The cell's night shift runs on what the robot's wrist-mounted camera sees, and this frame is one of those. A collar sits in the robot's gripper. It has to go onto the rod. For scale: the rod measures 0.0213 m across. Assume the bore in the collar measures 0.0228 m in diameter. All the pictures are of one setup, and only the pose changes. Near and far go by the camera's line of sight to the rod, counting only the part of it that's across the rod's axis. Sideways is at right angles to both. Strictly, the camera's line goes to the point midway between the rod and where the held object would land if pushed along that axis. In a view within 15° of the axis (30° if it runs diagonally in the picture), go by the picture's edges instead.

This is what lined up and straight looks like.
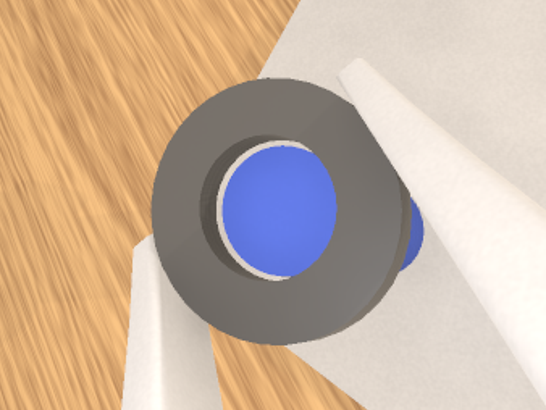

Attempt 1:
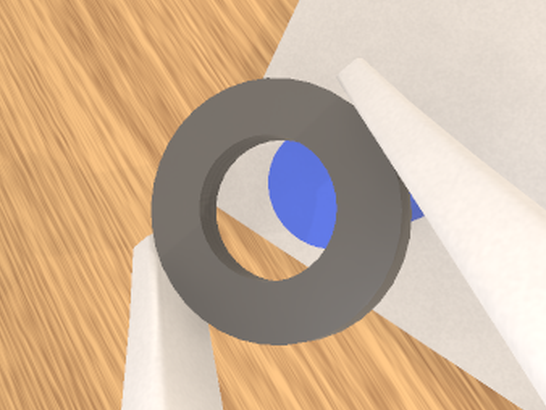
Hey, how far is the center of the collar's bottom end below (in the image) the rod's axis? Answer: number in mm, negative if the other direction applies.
2
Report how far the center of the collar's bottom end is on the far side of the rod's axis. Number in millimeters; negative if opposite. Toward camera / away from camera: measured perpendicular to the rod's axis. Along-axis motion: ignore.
5
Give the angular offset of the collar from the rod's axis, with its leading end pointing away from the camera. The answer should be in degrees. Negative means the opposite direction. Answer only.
4
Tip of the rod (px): [325, 186]
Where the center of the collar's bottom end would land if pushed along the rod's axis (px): [304, 203]
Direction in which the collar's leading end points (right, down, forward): [0.56, 0.20, 0.80]

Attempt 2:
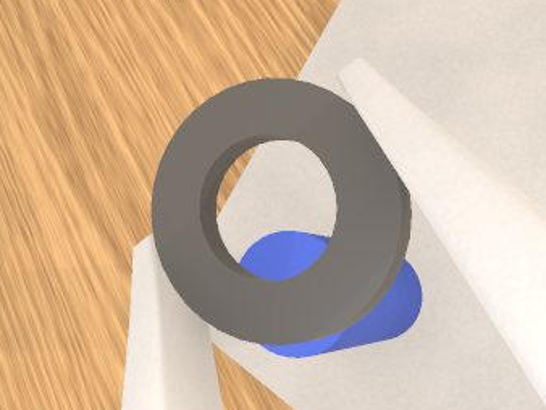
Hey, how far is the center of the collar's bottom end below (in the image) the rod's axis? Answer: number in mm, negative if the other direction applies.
-13
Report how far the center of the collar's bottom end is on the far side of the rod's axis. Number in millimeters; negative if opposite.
-1
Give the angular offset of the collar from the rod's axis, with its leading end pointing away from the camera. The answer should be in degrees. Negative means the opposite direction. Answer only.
-1
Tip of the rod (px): [290, 293]
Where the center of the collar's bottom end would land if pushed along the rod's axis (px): [302, 214]
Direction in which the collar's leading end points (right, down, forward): [0.56, 0.20, 0.80]

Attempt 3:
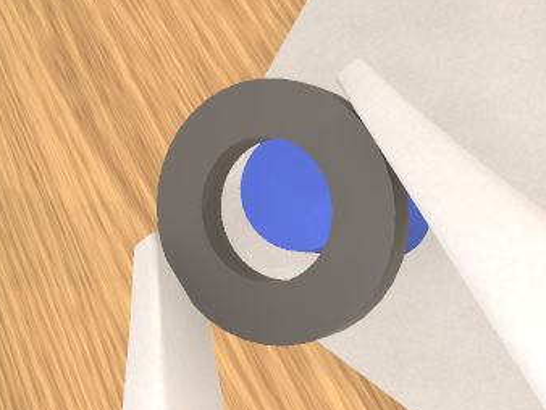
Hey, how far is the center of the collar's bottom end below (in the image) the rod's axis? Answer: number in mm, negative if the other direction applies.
4
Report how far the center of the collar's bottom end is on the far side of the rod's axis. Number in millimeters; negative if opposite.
-1
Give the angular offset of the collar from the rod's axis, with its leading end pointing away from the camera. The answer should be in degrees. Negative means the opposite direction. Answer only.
-5
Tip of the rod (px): [297, 188]
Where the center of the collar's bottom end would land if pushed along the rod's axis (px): [298, 211]
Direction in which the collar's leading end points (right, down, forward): [0.64, 0.11, 0.76]

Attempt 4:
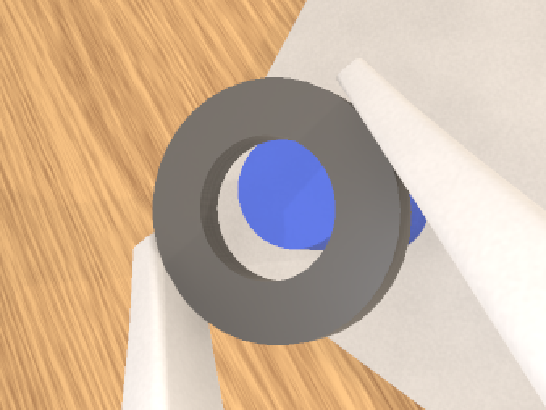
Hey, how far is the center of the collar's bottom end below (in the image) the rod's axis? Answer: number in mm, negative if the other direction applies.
4
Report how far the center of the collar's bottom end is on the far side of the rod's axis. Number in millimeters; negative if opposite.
-4
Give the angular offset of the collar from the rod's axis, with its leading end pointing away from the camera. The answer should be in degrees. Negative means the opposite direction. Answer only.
0
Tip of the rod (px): [291, 189]
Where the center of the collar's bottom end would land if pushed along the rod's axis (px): [309, 212]
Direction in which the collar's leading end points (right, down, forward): [0.58, 0.18, 0.79]

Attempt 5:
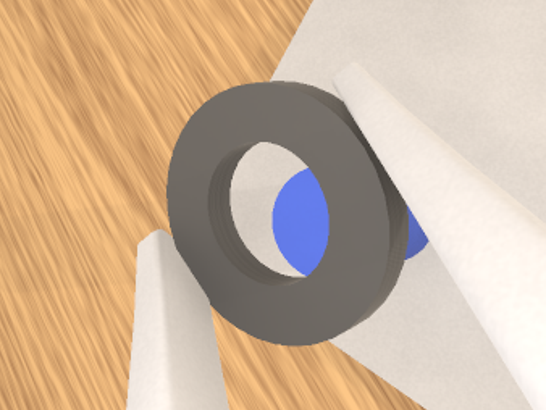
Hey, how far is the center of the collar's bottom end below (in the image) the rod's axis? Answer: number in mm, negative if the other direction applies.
-3
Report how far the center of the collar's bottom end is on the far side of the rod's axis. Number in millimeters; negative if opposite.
2
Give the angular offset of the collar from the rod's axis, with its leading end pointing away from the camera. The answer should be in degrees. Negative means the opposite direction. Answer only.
-17
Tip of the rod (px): [328, 223]
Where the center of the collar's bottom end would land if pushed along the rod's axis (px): [315, 206]
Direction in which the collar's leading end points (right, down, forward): [0.72, -0.06, 0.69]

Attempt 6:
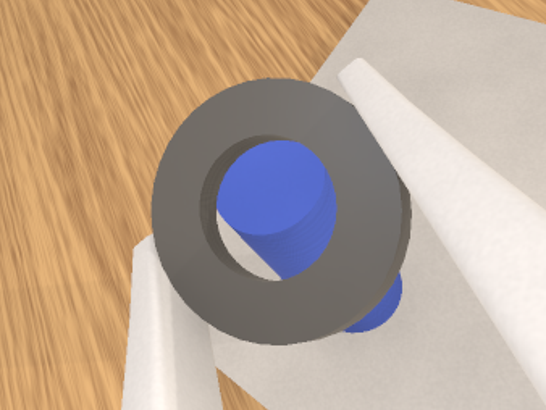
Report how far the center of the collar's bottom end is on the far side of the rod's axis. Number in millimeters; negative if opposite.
-11
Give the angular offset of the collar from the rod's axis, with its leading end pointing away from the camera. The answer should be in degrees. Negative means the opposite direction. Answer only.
16
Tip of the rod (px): [266, 180]
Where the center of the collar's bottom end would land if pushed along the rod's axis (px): [295, 229]
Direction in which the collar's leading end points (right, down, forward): [0.56, 0.20, 0.80]

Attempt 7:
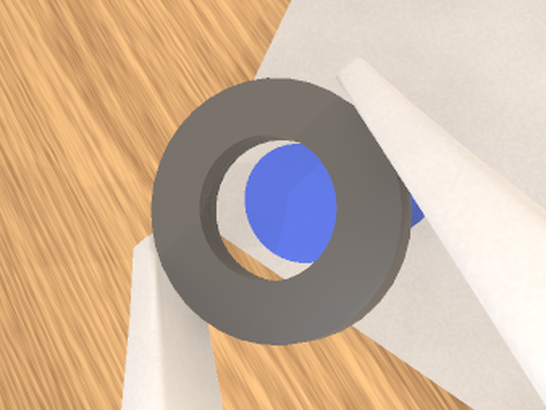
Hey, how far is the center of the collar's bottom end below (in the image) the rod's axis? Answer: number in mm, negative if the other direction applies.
1
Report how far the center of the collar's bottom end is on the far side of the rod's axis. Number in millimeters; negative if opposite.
-2
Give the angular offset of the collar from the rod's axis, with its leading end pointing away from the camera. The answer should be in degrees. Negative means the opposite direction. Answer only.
3
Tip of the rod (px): [298, 202]
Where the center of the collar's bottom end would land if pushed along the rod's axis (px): [310, 203]
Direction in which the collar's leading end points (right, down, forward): [0.56, 0.20, 0.80]
